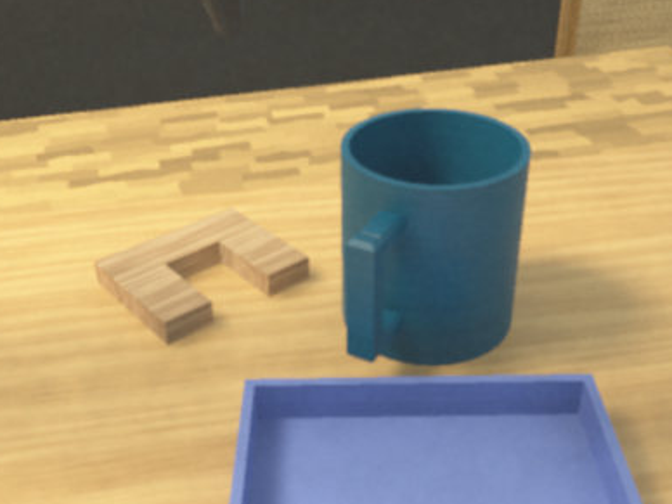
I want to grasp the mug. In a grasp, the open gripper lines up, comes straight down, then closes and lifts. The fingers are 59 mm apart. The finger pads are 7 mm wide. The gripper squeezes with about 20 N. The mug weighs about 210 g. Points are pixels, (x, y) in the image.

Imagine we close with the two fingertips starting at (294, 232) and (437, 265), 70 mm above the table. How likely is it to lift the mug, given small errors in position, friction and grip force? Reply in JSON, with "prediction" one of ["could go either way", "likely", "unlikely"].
{"prediction": "could go either way"}
